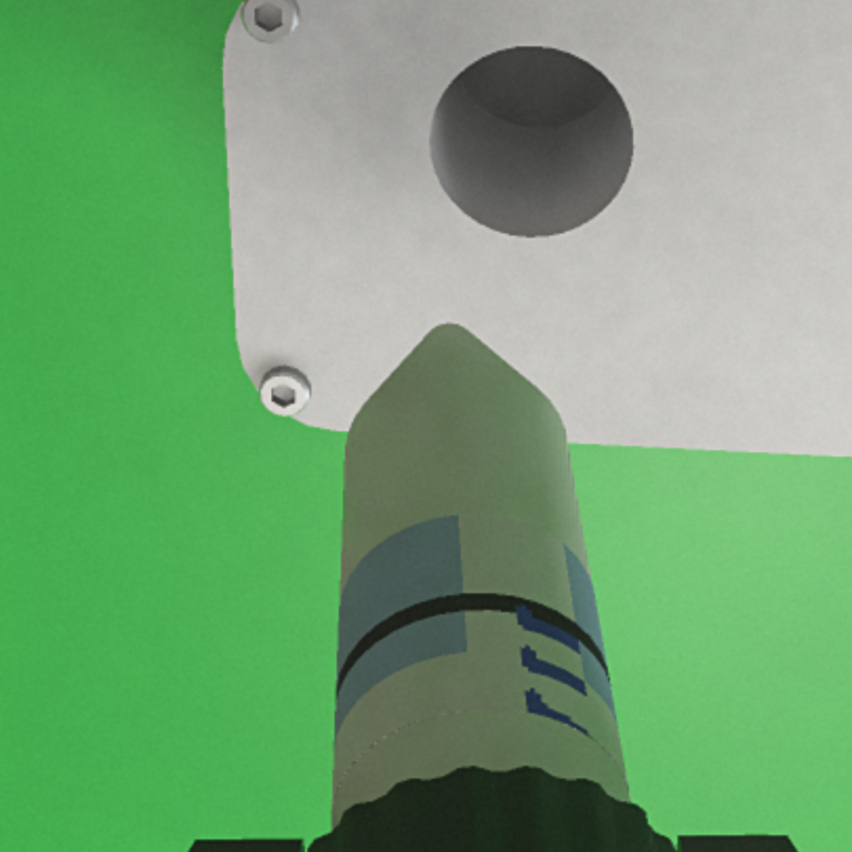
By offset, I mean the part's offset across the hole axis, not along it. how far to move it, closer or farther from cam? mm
closer, 16 mm
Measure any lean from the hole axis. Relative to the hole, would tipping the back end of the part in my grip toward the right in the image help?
No
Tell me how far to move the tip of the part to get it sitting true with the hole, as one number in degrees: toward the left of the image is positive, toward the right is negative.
-7°
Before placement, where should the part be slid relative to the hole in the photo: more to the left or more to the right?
It should be slid more to the right.
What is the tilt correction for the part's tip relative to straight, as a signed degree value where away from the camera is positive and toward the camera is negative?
+4°
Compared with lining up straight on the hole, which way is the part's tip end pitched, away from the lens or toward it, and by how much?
Toward the lens, 4°
